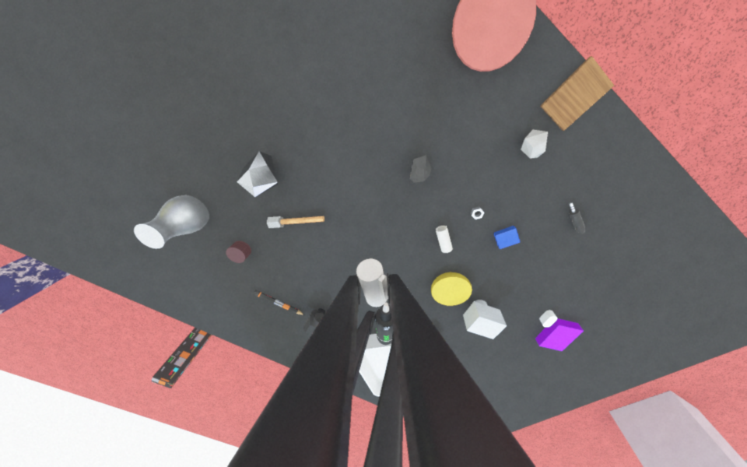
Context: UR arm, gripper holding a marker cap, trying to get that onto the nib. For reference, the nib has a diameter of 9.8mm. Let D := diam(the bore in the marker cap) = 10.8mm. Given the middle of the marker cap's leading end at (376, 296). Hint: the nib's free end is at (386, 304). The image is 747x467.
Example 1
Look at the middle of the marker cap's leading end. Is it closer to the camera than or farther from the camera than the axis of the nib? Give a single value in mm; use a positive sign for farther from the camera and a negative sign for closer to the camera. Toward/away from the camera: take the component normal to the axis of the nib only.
-2
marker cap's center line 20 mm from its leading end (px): (372, 281)
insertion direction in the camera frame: [0.02, 0.58, 0.81]
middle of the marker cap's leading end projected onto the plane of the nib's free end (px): (377, 307)
